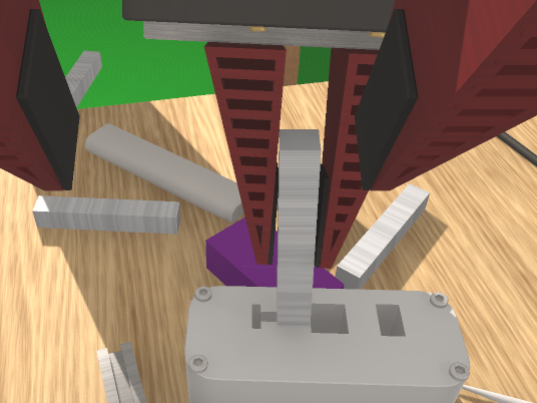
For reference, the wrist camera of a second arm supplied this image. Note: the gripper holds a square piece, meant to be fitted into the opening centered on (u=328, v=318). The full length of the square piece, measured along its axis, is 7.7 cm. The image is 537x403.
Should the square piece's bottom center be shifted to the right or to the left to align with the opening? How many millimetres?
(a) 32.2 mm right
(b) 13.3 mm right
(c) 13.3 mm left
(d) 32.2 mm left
b
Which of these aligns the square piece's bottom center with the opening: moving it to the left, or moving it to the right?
right
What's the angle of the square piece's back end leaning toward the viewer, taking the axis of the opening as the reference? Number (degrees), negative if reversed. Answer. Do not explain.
-5
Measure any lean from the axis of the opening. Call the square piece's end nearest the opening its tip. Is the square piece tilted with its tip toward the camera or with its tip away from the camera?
It's tilted 5° with its tip toward the camera.
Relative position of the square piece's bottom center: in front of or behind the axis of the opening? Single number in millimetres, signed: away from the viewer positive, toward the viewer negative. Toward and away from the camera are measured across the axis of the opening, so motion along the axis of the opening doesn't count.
-3.3
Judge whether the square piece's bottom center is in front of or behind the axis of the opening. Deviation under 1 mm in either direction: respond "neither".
in front
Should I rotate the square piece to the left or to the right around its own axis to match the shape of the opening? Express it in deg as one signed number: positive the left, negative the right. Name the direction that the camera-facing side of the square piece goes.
-1
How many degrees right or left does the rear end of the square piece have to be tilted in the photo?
3° right.
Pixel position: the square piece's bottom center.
(293, 314)
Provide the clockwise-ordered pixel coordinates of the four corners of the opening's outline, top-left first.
(308, 303), (344, 304), (348, 333), (311, 332)
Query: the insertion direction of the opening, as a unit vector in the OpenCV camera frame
[0.01, 0.74, 0.68]
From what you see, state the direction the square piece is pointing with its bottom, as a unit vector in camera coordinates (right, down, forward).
[0.05, 0.79, 0.61]
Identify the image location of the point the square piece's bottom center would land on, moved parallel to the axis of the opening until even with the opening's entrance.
(292, 318)
